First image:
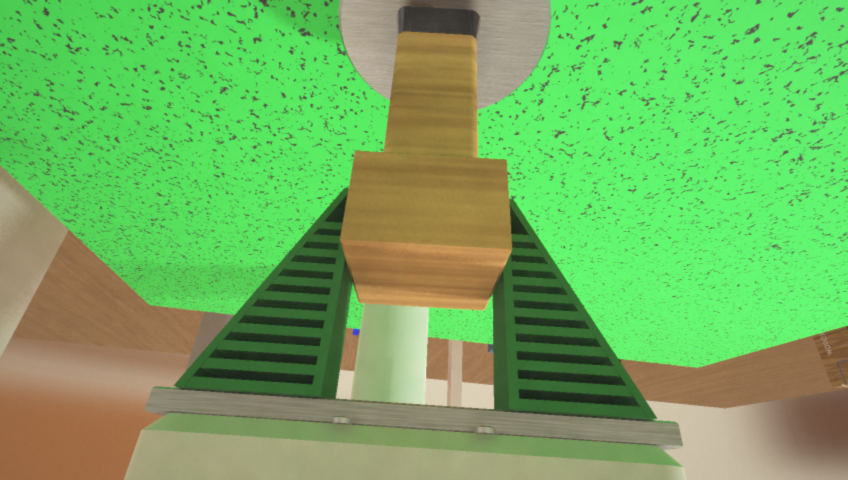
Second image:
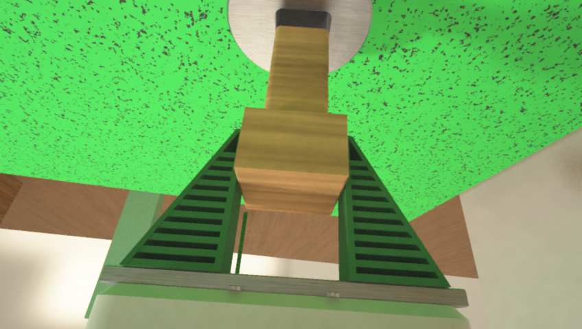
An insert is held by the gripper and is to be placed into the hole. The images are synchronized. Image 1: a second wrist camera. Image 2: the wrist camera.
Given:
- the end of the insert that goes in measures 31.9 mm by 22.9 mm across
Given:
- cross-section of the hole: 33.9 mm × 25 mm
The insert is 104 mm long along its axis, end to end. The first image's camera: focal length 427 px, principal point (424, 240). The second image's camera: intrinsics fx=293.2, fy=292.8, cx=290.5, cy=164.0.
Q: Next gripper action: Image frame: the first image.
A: It's lined up and straight, so push it straight in.
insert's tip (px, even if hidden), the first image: (436, 56)
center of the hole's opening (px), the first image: (437, 36)
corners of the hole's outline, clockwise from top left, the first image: (397, 6), (480, 11), (472, 63), (399, 58)
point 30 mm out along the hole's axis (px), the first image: (434, 84)
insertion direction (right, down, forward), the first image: [0.06, -0.87, 0.49]
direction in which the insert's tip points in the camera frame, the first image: [0.05, -0.87, 0.49]
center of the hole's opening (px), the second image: (302, 28)
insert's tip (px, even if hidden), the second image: (301, 42)
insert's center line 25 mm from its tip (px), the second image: (299, 71)
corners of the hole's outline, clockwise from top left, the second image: (275, 8), (331, 12), (326, 46), (276, 43)
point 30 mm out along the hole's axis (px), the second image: (300, 61)
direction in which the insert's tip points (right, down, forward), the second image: [0.07, -0.87, 0.48]
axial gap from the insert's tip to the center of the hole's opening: 13 mm
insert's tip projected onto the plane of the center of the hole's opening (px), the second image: (302, 28)
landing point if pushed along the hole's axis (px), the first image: (437, 36)
